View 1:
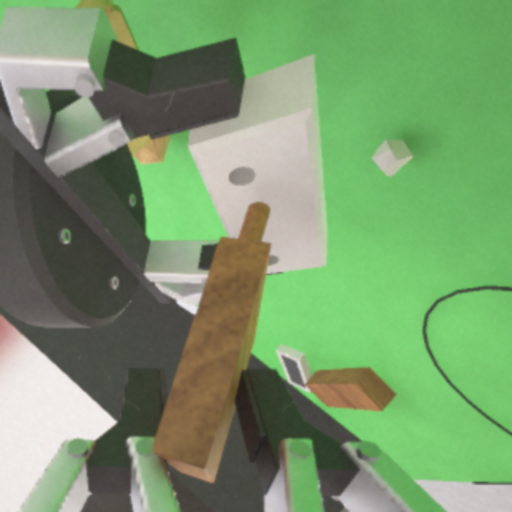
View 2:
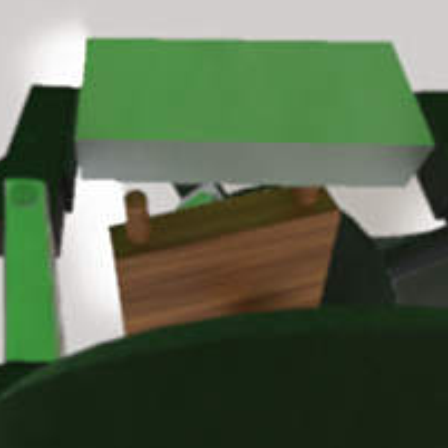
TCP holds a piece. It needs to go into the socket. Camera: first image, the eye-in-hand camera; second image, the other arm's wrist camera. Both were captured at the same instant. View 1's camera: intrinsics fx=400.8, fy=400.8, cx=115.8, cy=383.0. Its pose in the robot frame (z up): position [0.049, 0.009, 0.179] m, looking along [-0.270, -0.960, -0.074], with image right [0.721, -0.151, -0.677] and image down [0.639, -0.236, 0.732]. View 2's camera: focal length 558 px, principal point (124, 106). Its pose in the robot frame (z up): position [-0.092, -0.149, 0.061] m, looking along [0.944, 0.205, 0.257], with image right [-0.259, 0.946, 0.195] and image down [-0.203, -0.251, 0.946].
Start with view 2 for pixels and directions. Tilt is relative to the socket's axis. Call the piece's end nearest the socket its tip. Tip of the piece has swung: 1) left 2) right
1

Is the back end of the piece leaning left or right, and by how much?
Right, 7.5°

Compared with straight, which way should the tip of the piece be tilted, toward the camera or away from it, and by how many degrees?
Toward the camera, 9.1°

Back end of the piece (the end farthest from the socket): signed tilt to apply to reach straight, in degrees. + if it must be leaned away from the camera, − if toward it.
9.1°

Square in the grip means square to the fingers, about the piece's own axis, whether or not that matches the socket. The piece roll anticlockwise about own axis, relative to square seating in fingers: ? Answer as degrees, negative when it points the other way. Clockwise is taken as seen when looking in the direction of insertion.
14.5

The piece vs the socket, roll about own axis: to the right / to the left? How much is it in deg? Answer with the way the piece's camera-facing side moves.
right, 13.9°
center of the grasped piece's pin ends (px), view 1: (254, 256)
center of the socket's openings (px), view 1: (257, 224)
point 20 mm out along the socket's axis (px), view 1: (254, 284)
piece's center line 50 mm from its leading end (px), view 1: (206, 414)
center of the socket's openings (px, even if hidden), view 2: (229, 148)
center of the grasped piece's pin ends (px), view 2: (224, 177)
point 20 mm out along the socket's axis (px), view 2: (218, 196)
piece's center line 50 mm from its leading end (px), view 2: (219, 298)
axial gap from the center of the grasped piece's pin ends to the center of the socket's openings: 11.0 mm
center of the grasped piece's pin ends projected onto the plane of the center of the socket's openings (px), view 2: (231, 149)
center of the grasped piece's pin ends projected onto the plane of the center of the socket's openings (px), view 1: (255, 224)
